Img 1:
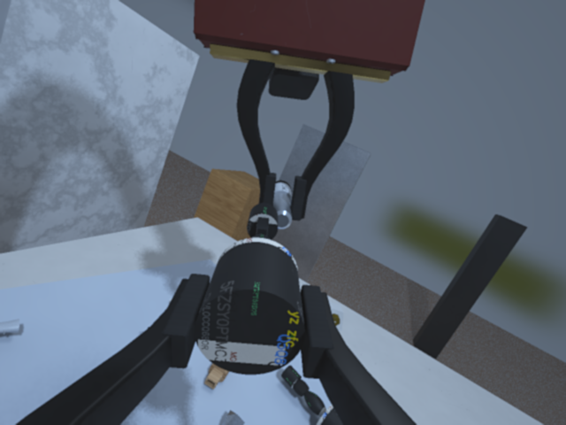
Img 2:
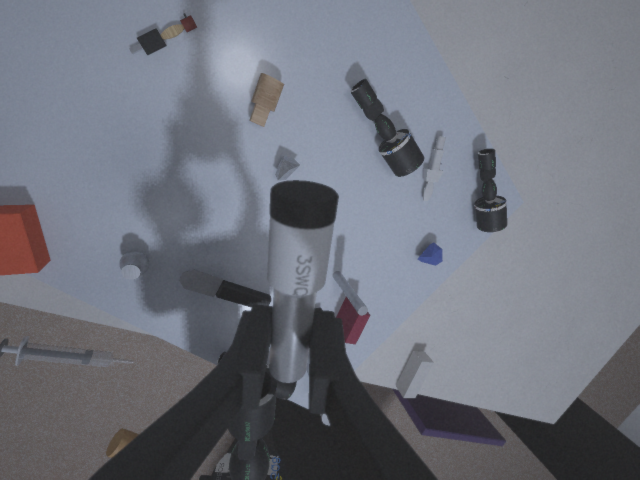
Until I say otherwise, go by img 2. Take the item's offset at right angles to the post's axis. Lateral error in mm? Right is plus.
-13 mm
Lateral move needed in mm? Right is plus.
13 mm
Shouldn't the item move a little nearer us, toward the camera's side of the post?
No
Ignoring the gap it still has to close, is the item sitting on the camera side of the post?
Yes
